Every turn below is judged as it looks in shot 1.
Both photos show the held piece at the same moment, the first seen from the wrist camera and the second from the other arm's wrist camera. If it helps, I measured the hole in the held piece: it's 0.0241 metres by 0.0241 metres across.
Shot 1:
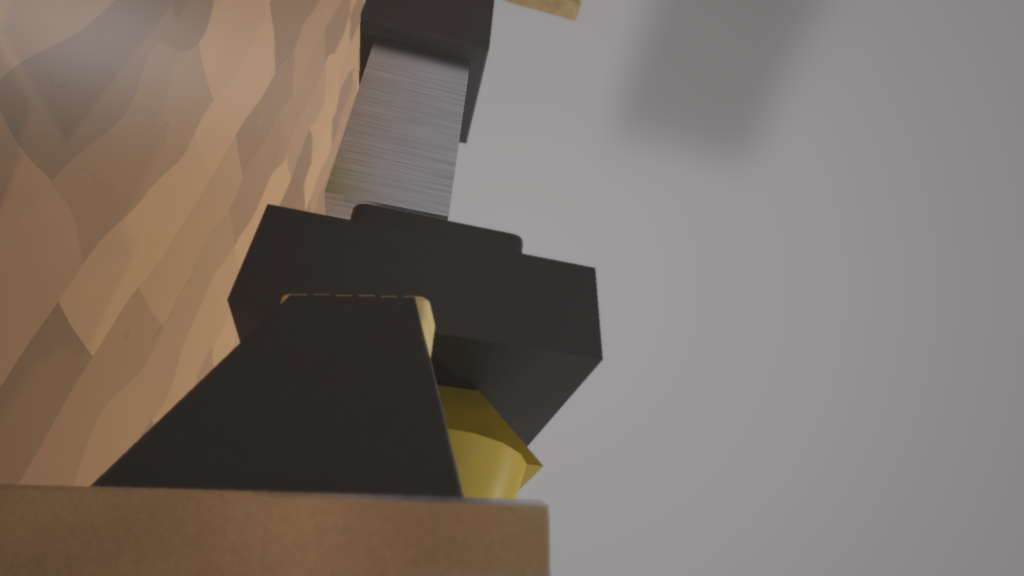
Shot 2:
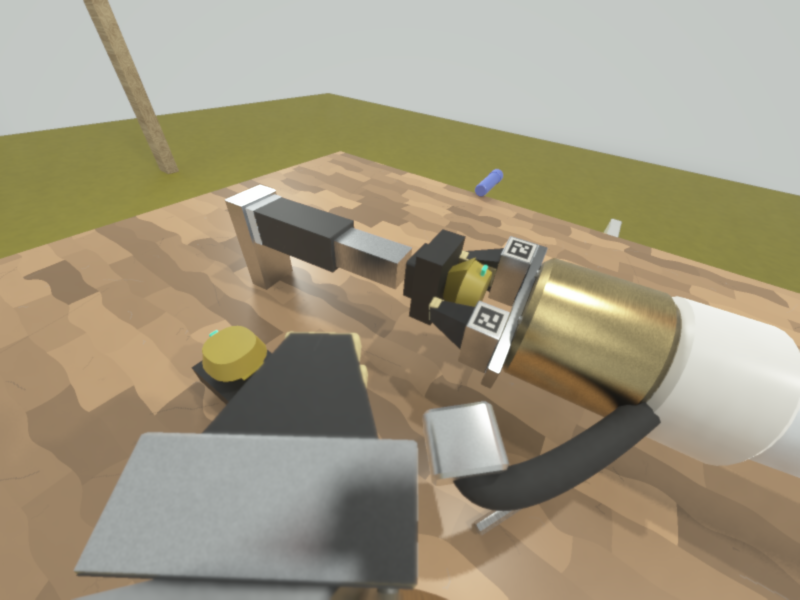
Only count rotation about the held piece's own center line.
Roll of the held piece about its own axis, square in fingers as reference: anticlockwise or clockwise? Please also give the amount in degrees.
15 deg clockwise
